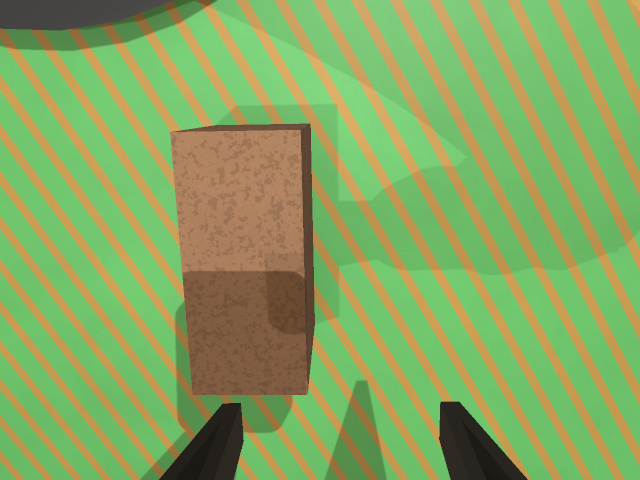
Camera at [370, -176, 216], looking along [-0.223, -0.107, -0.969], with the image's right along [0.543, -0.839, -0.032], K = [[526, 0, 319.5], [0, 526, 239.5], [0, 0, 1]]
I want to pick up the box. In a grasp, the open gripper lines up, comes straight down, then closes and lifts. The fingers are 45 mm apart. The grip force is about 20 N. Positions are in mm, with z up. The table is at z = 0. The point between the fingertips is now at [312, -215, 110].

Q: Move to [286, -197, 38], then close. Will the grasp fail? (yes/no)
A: no
